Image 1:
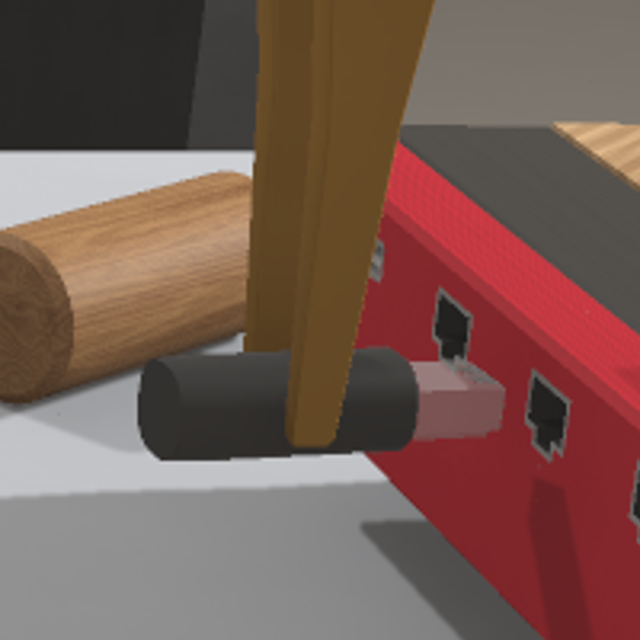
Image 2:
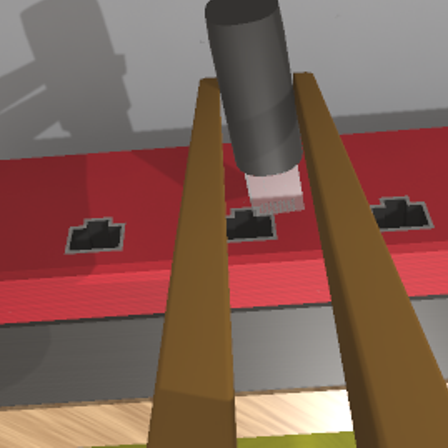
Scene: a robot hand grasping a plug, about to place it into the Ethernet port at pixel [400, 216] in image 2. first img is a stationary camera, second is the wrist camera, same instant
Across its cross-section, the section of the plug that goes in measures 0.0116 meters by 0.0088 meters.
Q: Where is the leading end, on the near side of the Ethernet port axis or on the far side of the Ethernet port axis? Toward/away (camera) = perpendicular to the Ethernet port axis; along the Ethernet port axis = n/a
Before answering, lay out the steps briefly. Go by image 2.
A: Image 2: leading end at (277, 203), Ethernet port at (400, 216)
Image 1: leading end at (484, 394), Ethernet port at (452, 326)
Let g be the gap along the axis, d the offset away from image 2's camera, and s the offset to the right in image 2
s ≈ -27.8 mm
In image 2 it looks -0.8 mm out along the axis: 0.71 g + 0.7 d + 0.08 s = -0.8
In image 1 it looks 9.9 mm across the axis (down is positive): 0.86 d - 0.51 s = 9.9
Solving: g = 6.9 mm, d = -5.0 mm
So: Near side
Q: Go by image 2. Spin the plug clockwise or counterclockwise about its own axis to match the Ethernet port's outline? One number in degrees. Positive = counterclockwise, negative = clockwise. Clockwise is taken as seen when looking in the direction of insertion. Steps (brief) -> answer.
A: Across its leading end, its midline runs from (252, 207) to (302, 200)
Matched to the Ethernet port, that would run from (252, 207) to (302, 200)
So it's rolled about 0°
So: 0
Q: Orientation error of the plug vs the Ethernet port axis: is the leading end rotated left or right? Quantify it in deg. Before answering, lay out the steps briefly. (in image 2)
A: Leading end at (277, 203)
50 mm back along its center line: (243, 19)
If it were straight, that would be at (269, 14)
The difference has a component of 24.8 px left
At about 5.15 px/mm, that's 24.8 / 5.15 = 4.8 mm
Its tail end leans asin(4.8 / 50) = 6° that way, so its leading end points right
So: Right, 6 degrees
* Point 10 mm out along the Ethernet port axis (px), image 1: (392, 327)
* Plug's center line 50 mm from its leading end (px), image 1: (178, 408)
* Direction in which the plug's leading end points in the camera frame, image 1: [0.88, 0.04, 0.47]
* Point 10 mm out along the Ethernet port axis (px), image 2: (402, 184)
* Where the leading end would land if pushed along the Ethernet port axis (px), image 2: (278, 224)
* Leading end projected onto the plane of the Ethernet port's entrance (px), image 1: (526, 394)
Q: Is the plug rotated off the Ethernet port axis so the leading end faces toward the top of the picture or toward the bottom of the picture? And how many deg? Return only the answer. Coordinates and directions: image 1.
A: Up, 2 degrees
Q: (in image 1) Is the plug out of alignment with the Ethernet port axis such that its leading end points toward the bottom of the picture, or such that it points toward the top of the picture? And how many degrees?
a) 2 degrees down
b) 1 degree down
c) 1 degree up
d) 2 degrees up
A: d
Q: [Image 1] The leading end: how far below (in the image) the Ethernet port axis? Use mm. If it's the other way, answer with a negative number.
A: 10.2
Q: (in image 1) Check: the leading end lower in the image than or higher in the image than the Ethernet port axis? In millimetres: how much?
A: Lower, 10.2 mm
